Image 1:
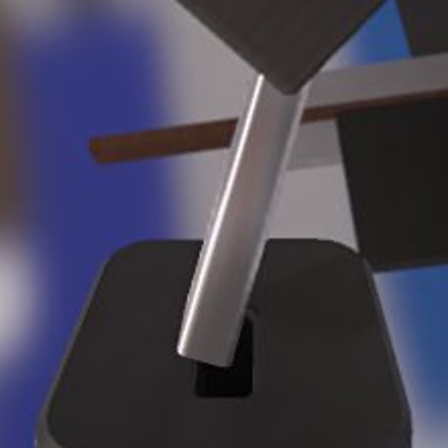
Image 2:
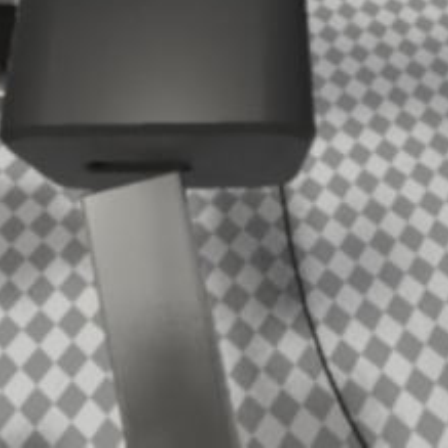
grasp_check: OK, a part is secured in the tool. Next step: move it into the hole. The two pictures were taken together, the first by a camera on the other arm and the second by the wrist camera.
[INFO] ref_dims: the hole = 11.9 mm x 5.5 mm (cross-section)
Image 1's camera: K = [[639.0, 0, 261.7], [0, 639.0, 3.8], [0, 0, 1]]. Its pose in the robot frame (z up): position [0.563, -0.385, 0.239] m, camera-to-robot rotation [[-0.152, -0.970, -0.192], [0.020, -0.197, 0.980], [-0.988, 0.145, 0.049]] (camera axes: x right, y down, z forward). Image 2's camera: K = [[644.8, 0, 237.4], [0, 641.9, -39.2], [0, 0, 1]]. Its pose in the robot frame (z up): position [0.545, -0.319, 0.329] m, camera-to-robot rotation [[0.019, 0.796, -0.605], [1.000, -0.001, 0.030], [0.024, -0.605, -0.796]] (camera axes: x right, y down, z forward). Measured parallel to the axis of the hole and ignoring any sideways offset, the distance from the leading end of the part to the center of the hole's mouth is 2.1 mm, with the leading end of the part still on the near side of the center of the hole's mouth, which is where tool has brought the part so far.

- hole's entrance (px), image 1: [226, 346]
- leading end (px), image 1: [207, 331]
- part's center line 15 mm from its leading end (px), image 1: [248, 185]
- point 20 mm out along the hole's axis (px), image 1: [223, 162]
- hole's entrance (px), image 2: [137, 167]
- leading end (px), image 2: [131, 182]
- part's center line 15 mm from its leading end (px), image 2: [159, 318]
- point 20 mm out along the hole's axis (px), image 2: [126, 361]
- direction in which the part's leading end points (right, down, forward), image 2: [-0.24, -0.95, 0.20]
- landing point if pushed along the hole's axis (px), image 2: [132, 164]
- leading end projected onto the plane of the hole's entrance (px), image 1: [207, 349]
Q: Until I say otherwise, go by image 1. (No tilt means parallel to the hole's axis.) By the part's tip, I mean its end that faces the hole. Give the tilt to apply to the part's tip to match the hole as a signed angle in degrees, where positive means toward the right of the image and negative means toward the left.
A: +17°
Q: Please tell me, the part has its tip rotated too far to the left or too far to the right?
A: Too far to the left.
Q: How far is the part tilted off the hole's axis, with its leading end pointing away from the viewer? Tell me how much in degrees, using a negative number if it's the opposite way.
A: -12
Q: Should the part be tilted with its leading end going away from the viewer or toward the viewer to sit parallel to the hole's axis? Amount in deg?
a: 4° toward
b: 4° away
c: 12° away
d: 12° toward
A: c
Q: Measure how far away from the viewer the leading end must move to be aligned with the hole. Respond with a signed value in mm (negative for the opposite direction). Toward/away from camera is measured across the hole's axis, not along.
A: 0
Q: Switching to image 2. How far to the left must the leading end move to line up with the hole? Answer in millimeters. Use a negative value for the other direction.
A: -1
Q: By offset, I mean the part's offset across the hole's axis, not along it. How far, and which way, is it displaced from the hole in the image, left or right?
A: 1 mm left
